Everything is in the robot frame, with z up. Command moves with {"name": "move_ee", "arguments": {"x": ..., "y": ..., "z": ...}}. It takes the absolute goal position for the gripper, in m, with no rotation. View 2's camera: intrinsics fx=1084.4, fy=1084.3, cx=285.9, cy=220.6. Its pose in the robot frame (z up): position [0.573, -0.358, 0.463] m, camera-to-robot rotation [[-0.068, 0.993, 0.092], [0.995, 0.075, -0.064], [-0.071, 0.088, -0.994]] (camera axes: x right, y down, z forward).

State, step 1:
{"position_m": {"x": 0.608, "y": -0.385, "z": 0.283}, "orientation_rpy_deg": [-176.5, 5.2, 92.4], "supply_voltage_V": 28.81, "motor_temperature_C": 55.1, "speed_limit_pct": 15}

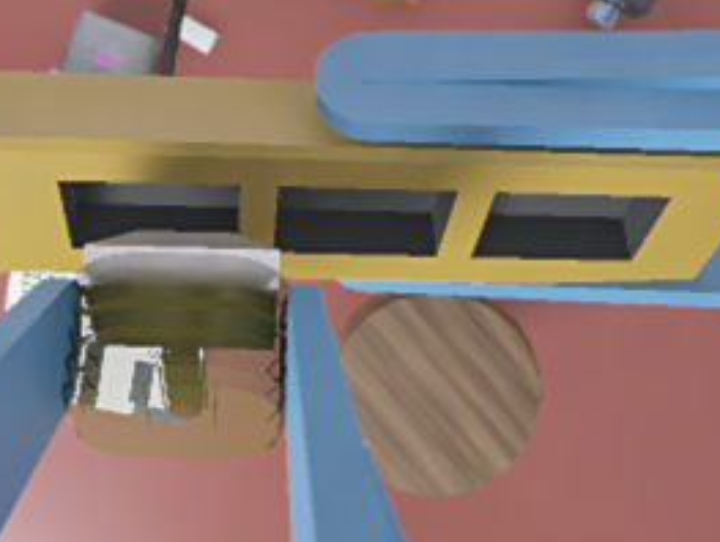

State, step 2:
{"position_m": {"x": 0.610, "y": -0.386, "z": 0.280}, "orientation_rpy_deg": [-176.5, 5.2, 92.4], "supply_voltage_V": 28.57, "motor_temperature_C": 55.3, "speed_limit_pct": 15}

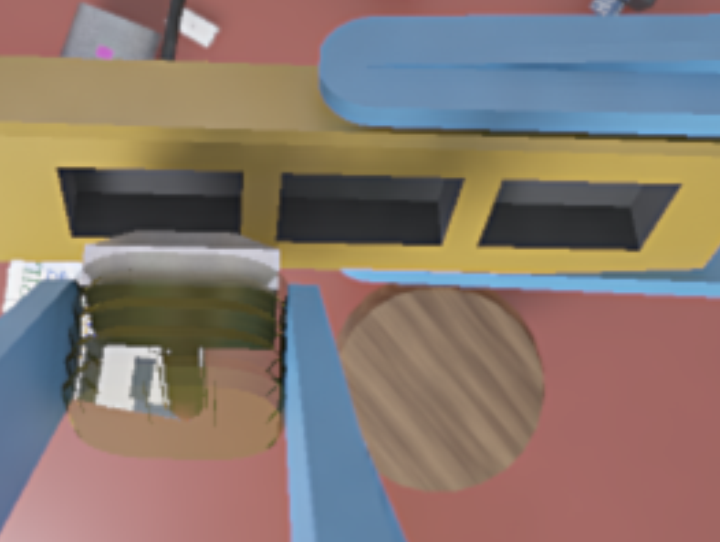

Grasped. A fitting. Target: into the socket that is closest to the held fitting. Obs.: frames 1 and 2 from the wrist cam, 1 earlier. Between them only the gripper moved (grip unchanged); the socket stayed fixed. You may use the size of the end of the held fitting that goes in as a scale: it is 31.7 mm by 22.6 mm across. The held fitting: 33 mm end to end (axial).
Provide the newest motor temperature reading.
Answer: 55.3 C
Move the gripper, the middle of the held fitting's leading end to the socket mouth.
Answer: {"name": "move_ee", "arguments": {"x": 0.603, "y": -0.394, "z": 0.273}}
